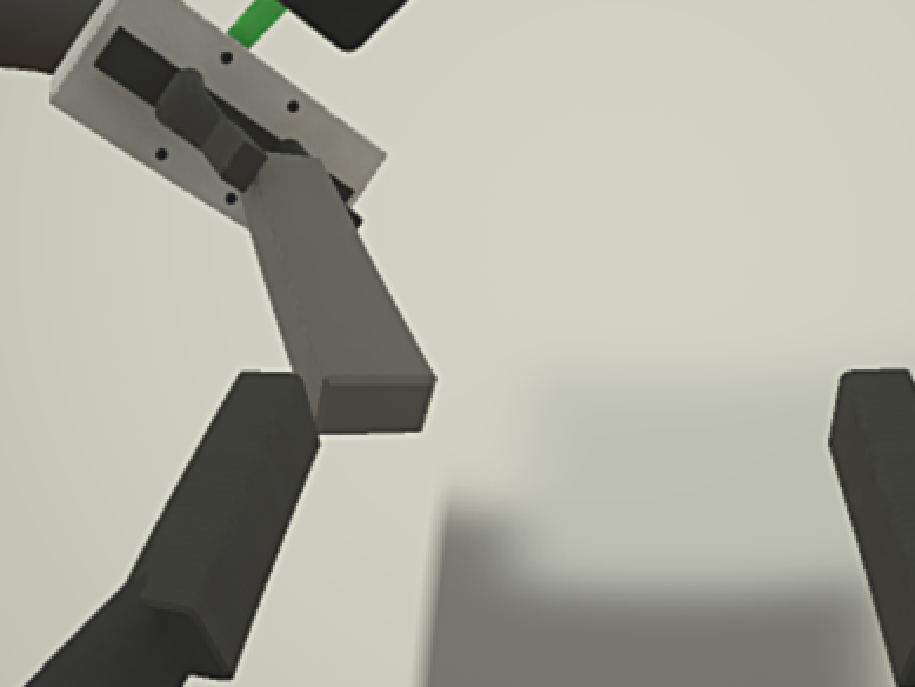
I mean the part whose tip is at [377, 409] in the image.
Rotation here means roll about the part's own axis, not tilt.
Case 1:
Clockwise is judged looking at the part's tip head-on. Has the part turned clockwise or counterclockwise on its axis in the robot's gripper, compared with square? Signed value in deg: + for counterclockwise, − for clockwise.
27
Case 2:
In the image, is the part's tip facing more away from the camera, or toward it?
Toward
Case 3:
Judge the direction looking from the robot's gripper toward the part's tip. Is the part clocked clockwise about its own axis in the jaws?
Yes
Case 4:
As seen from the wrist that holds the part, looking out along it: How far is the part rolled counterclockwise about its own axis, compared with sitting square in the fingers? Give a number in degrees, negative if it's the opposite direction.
-27
